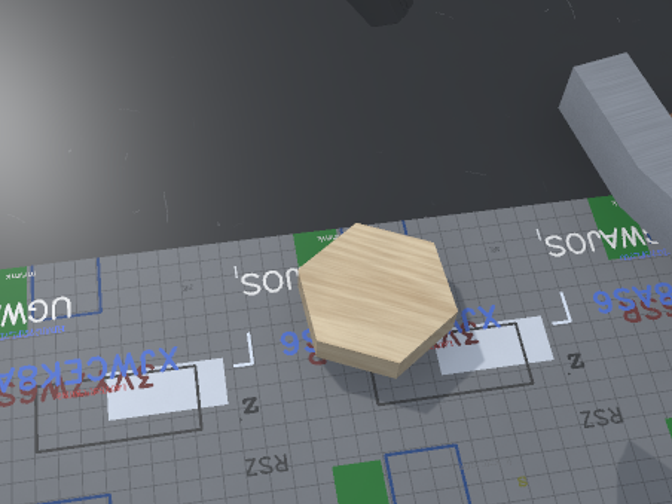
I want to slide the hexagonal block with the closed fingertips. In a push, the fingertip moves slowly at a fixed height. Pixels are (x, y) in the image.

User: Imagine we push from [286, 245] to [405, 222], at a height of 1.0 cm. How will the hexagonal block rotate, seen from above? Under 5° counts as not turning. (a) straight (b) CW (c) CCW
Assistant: b
